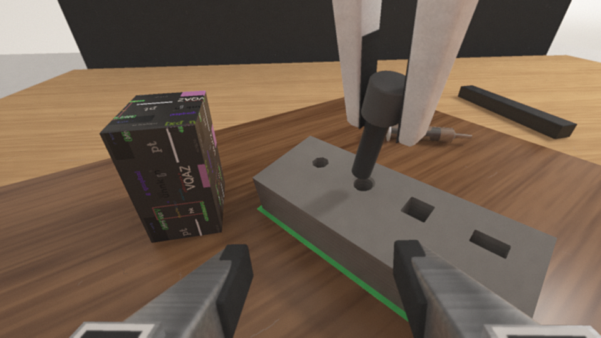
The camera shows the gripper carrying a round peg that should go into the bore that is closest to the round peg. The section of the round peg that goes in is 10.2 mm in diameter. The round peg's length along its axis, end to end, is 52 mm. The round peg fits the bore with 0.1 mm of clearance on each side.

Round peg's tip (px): (361, 171)
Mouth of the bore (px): (363, 182)
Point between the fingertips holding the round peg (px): (383, 130)
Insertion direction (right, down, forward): [0.13, 0.75, 0.65]
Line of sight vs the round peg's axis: 42 deg
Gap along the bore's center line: 9.8 mm
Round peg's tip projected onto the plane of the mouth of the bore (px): (361, 185)
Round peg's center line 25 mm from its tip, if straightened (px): (362, 130)

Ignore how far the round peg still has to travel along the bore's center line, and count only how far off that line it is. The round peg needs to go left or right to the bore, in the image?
Right

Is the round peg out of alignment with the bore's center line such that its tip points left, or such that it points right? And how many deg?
11 deg left

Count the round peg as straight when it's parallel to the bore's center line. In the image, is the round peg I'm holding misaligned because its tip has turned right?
No

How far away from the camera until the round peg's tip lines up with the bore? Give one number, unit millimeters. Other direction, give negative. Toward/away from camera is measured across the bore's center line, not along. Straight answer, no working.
1.7

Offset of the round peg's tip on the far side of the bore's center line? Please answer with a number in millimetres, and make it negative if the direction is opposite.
-1.7

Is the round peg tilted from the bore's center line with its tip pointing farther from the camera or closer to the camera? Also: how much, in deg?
7 deg farther

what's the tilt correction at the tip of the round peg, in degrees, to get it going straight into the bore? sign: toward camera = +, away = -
+7°
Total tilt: 13 deg
